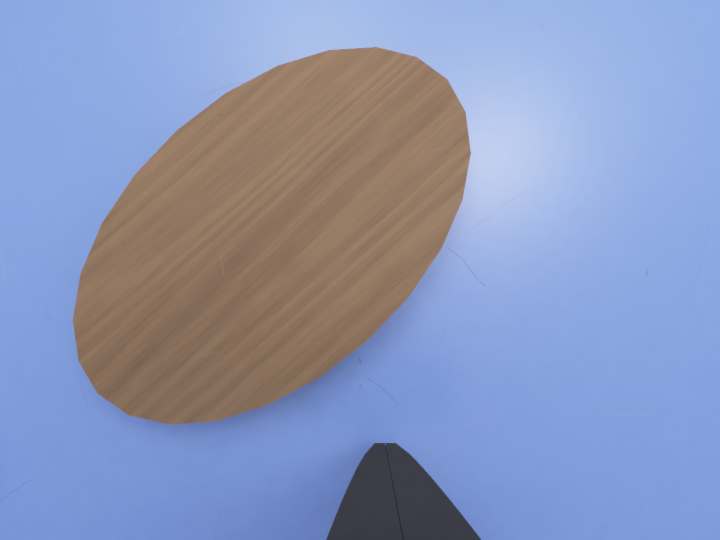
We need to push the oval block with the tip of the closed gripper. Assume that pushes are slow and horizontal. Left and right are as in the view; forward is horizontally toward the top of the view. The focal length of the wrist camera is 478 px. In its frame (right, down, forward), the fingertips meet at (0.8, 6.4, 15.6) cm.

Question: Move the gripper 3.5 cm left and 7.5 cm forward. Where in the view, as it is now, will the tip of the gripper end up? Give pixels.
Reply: (278, 236)

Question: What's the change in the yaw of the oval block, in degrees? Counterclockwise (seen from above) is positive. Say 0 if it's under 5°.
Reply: 0

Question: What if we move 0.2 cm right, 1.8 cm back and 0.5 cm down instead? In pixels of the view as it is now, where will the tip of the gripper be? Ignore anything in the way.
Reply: (390, 511)

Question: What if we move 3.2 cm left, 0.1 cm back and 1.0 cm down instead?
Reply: (290, 457)

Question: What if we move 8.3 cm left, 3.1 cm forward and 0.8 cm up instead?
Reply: (116, 377)

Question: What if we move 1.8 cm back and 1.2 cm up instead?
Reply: (387, 539)

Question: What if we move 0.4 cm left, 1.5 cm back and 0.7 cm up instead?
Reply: (373, 522)
